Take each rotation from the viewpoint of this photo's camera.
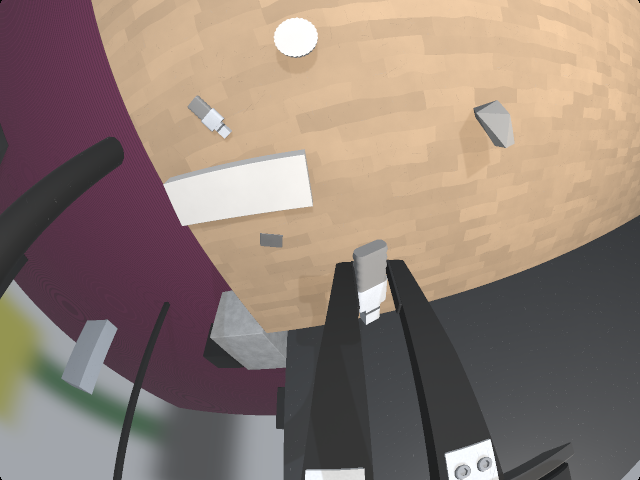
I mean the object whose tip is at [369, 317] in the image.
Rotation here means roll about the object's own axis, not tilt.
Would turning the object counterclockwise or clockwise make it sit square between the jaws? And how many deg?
clockwise, 25.3°
